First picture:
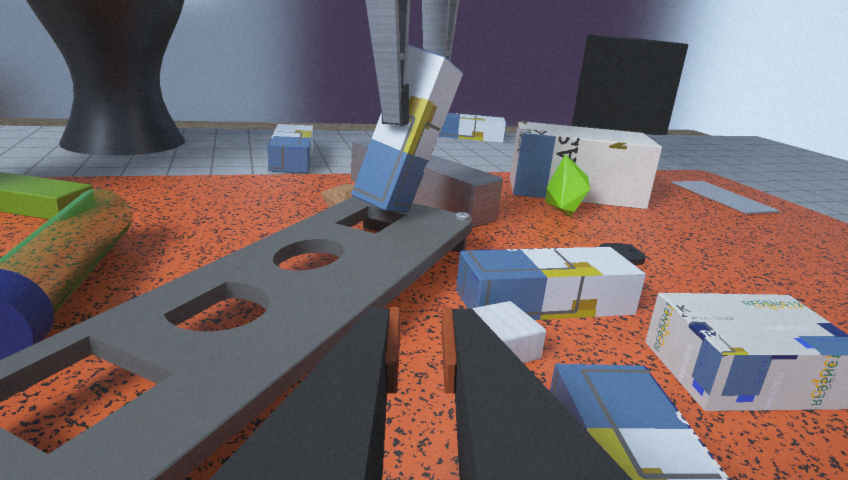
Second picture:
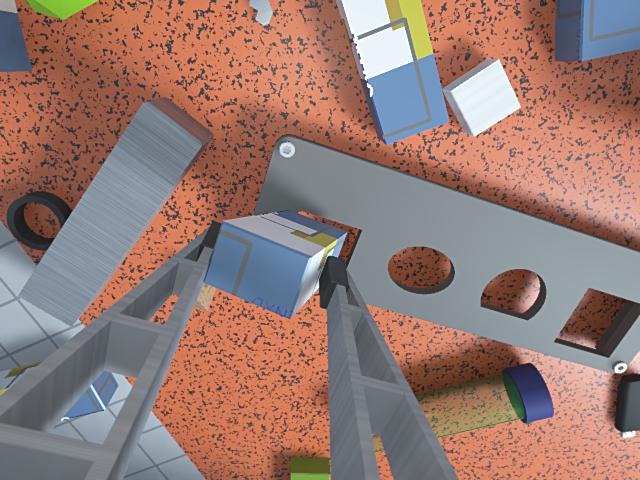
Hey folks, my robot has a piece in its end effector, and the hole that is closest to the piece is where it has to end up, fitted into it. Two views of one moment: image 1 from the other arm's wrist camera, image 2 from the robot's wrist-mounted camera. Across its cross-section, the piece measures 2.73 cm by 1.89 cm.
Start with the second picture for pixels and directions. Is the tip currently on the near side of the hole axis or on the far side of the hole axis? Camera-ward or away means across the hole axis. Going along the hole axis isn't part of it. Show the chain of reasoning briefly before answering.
The second picture: tip at [310, 240], hole at [323, 241]
The first picture: tip at [380, 204], hole at [371, 218]
Let g be the gap along the axis, d the offset away from the second picture's camera, and s the offset to the right in the second picture
s ≈ -5.4 mm
In the second picture it looks -0.9 mm out along the axis: 0.39 g + 0.92 d + 0.03 s = -0.9
In the first picture it looks 7.1 mm out along the axis: 0.94 g + 0.04 d - 0.35 s = 7.1
Solving: g = 5.7 mm, d = -3.2 mm
Answer: Near side

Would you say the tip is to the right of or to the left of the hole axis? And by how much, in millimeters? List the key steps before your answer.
Tip at [310, 240], hole at [323, 241]
Gap along the axis ≈ 5.7 mm
Pushed straight in, it lands at [310, 236]
Its miss has a component of 12.1 px left
Scale that way ≈ 2.22 px/mm
Offset = 12.1 / 2.22 = 5.5 mm
Answer: 5.5 mm left

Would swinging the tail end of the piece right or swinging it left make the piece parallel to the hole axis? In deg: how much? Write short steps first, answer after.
Tip at [310, 240]
50 mm back along its center line: [277, 258]
If it were straight, that would be at [314, 299]
The difference has a component of 32.1 px left
At about 3.07 px/mm, that's 32.1 / 3.07 = 10.5 mm
Its tail end leans asin(10.5 / 50) = 12° that way, so its tip points right
Answer: 12 degrees right

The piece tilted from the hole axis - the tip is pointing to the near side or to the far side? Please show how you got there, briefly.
Tip at [310, 240]
50 mm back along its center line: [277, 258]
If it were straight, that would be at [314, 299]
The difference has a component of 39.3 px to the near side
At about 2.73 px/mm, that's 39.3 / 2.73 = 14.4 mm
Its tail end leans asin(14.4 / 50) = 17° that way, so its tip points to the far side
Answer: Far side
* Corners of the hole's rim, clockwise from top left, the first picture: [334, 223], [368, 205], [406, 215], [375, 233]
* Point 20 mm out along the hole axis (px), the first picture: [373, 177]
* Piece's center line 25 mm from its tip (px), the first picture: [399, 154]
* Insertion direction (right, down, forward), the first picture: [-0.08, 0.93, 0.37]
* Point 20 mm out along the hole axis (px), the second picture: [325, 260]
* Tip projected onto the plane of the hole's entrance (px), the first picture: [379, 215]

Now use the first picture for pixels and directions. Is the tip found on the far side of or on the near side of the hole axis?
Far side

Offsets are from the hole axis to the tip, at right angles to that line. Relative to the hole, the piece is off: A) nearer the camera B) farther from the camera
B
